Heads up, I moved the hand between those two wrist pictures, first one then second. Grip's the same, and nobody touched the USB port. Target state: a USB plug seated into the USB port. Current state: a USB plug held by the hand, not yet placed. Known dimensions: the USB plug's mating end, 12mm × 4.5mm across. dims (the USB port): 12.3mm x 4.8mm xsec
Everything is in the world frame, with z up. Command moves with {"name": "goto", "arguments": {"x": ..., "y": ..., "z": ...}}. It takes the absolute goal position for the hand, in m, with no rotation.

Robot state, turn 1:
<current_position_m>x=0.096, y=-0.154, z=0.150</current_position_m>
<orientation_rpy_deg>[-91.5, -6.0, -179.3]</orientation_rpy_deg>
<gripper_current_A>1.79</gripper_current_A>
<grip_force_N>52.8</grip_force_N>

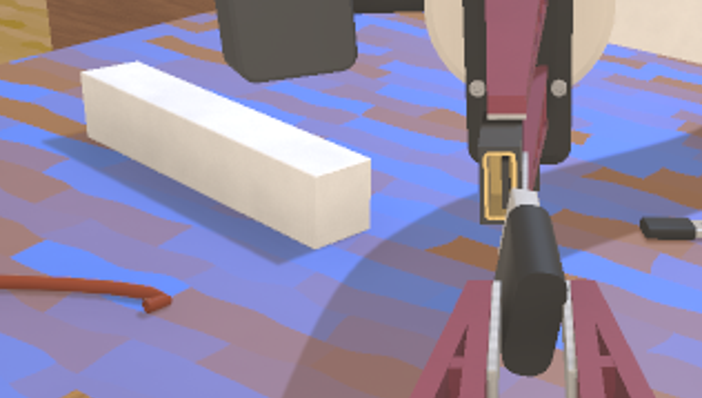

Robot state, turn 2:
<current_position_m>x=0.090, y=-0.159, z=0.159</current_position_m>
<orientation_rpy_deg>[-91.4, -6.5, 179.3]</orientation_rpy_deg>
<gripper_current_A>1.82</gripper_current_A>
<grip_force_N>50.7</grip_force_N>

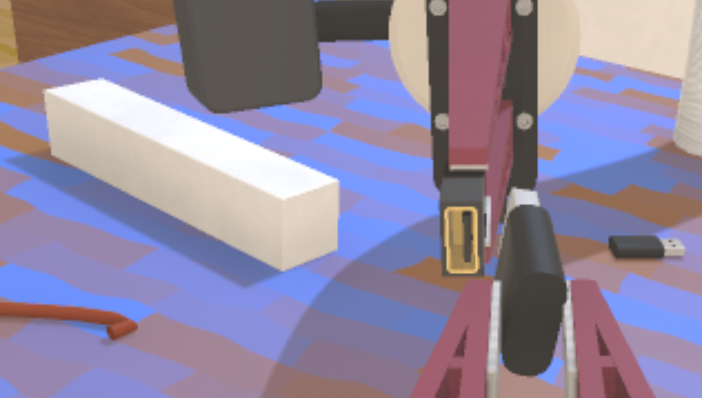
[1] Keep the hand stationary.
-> {"name": "goto", "arguments": {"x": 0.090, "y": -0.159, "z": 0.159}}
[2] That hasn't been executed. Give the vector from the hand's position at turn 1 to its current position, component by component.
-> x=-0.006, y=-0.005, z=0.009
